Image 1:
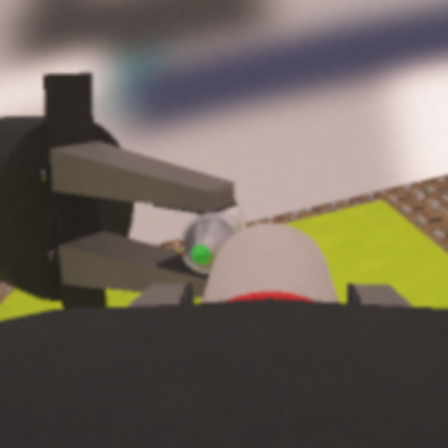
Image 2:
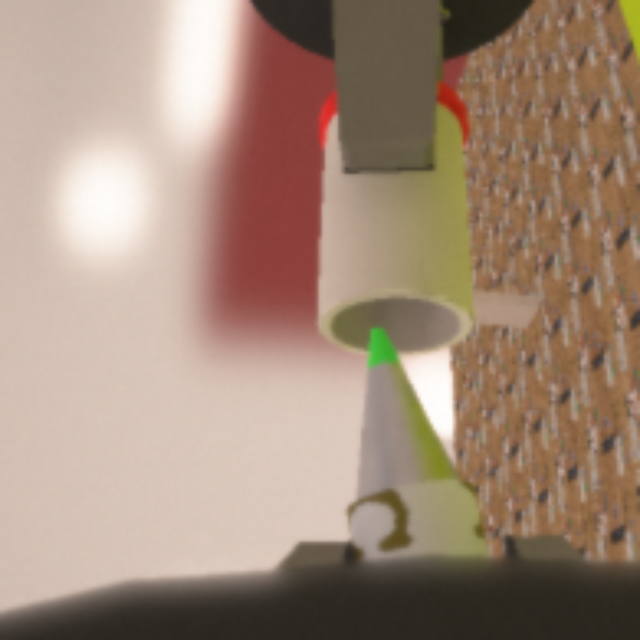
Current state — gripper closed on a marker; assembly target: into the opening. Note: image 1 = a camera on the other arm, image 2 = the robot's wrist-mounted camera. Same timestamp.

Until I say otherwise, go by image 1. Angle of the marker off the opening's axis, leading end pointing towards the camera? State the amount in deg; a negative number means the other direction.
10
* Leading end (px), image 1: [198, 258]
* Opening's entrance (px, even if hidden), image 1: [270, 279]
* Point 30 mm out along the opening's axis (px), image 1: [270, 242]
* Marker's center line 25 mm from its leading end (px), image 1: [208, 245]
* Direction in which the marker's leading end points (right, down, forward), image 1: [0.01, 0.04, -1.00]
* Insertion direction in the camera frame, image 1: [0.00, 0.21, -0.98]
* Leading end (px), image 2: [377, 330]
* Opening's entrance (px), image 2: [395, 327]
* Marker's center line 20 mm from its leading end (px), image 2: [401, 453]
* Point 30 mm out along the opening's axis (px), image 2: [398, 490]
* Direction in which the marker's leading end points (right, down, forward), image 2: [-0.20, -0.93, 0.31]
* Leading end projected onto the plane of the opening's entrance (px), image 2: [377, 278]
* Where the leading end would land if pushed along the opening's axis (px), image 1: [193, 270]

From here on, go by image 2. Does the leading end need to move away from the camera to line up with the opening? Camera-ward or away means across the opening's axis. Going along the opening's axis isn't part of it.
Yes

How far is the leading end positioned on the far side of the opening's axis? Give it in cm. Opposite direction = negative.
-1.8
